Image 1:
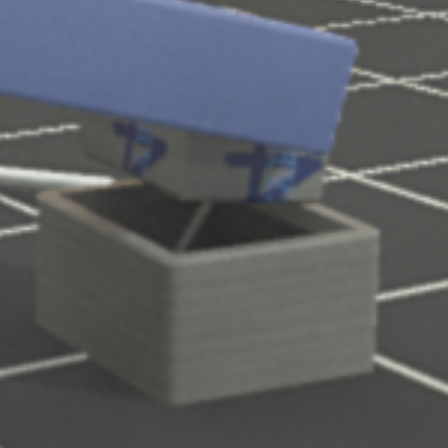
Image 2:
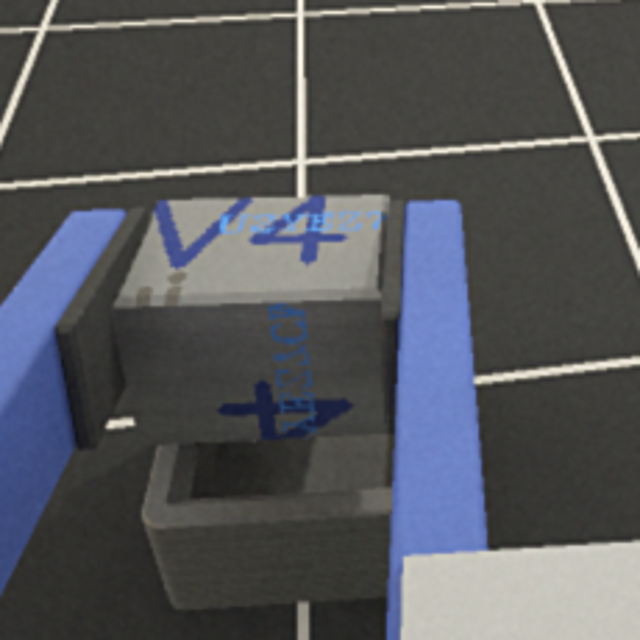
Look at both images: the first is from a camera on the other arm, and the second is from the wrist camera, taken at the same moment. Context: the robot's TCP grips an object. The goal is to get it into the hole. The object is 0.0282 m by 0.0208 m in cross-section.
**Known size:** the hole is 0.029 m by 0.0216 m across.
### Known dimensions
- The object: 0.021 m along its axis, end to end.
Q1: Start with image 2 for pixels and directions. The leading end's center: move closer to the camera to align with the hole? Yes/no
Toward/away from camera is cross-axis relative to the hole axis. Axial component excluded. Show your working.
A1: Image 2: leading end at [278, 382], hole at [321, 406]
Image 1: leading end at [194, 179], hole at [202, 211]
Let g be the gap along the axis, d the offset away from image 2's camera, and s the offset to the right in image 2
s ≈ -4.7 mm
In image 2 it looks 3.8 mm out along the axis: 0.63 g + 0.78 d + 0.02 s = 3.8
In image 1 it looks 4.1 mm out along the axis: 0.97 g + 0.17 d - 0.19 s = 4.1
Solving: g = 2.8 mm, d = 2.7 mm
Answer: Yes
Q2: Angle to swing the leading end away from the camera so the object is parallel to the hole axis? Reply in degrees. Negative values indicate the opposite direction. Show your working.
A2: Leading end at [278, 382]
20 mm back along its center line: [263, 248]
If it were straight, that would be at [258, 265]
The difference has a component of 18.1 px farther from the camera
At about 5.99 px/mm, that's 18.1 / 5.99 = 3.0 mm
Its tail end leans asin(3.0 / 20) = 9° that way, so its leading end points closer to the camera
Answer: 9
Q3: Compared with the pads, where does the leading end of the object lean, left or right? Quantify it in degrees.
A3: 0°
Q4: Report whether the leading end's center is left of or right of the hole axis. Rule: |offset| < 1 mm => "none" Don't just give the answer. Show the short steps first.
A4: Leading end at [278, 382], hole at [321, 406]
Gap along the axis ≈ 2.9 mm
Pushed straight in, it lands at [281, 397]
Its miss has a component of 39.0 px left
Scale that way ≈ 8.29 px/mm
Offset = 39.0 / 8.29 = 4.7 mm
Answer: Left
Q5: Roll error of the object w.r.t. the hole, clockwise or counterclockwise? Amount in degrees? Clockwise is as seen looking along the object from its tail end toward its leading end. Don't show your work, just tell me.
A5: 0°
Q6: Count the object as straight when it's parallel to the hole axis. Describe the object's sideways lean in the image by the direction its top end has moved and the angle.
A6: Right, 2°
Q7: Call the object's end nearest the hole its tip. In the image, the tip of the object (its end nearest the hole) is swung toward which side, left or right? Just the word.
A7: left
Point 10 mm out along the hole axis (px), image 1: [203, 134]
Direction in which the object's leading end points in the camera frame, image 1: [-0.13, 0.96, 0.25]
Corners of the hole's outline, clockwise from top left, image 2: [216, 345], [437, 336], [440, 475], [186, 489]
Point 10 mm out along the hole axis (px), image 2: [314, 352]
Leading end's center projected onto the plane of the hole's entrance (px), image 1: [193, 200]
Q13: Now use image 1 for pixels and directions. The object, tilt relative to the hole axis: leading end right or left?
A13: Left
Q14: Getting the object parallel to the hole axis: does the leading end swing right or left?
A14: Right
